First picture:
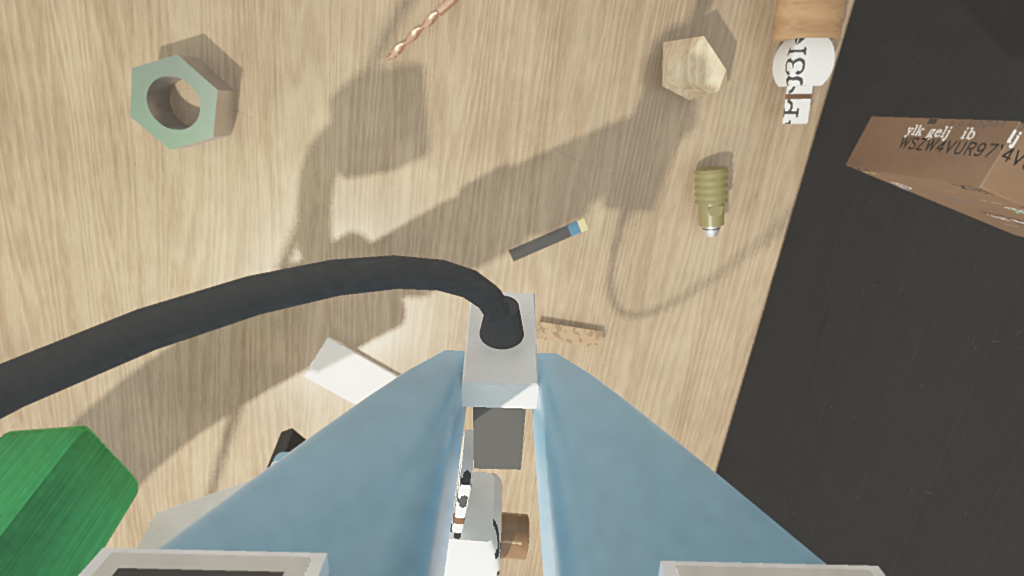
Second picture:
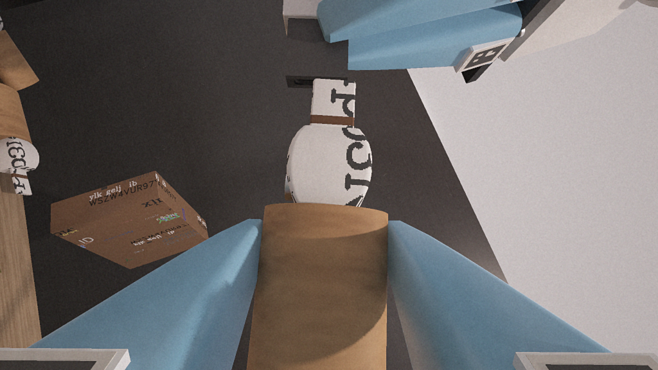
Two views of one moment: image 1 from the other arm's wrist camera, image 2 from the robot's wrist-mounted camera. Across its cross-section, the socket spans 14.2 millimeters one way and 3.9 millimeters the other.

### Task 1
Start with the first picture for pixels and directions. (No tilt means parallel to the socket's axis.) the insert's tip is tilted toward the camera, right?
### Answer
yes

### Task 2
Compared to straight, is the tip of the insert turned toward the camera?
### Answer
Yes

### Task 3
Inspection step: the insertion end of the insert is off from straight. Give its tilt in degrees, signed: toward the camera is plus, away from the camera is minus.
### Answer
2°

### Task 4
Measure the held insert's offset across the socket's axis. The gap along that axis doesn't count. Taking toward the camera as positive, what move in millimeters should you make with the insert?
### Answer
-5.2 mm

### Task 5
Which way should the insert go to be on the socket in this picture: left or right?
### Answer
right

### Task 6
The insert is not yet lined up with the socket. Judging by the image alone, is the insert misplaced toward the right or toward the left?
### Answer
Toward the left

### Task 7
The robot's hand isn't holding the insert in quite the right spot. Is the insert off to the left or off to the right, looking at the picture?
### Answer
It's off to the left.

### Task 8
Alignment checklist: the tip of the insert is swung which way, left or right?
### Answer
right

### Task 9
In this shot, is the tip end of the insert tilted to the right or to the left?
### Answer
It's tilted to the right.

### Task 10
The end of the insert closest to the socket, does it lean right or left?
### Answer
It leans right.
